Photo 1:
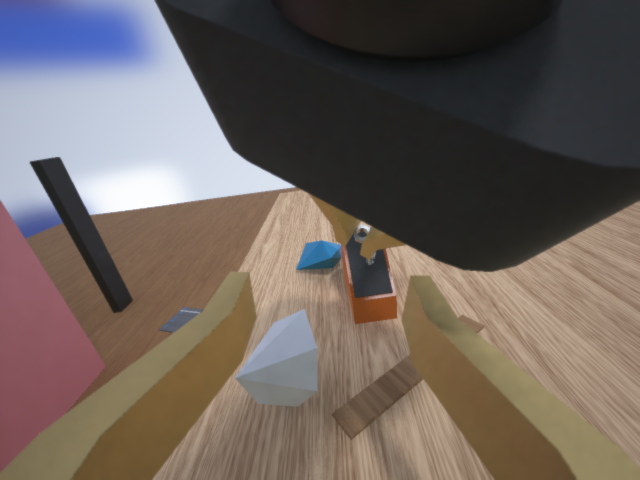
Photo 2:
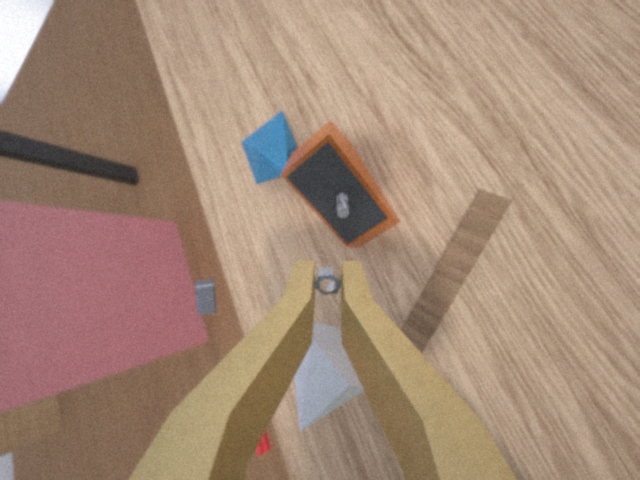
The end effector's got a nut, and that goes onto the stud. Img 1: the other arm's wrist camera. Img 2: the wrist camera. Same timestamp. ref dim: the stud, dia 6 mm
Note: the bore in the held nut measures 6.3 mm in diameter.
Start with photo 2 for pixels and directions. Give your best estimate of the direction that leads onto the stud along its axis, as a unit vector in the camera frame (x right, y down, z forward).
[0.04, -0.52, 0.86]
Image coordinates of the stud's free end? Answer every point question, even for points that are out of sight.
(343, 212)
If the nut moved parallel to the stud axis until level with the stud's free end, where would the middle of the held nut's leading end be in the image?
(329, 226)
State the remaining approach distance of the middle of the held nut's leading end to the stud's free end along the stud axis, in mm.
40 mm
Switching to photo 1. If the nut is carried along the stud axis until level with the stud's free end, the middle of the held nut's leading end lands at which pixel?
(359, 257)
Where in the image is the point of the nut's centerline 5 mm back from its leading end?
(362, 232)
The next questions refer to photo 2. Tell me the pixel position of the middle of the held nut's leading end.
(328, 276)
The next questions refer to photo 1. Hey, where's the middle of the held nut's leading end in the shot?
(362, 236)
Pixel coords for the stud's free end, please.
(371, 253)
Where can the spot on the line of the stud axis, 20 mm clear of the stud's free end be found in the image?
(374, 243)
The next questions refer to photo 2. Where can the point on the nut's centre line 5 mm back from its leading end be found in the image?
(327, 285)
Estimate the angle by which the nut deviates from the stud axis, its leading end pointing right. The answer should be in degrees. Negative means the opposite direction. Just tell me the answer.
+1
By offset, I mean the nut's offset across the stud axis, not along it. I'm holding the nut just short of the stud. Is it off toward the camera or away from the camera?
It's off away from the camera.
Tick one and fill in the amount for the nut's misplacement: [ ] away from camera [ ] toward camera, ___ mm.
Away from camera, 8 mm
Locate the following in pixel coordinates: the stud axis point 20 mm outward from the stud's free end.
(344, 233)
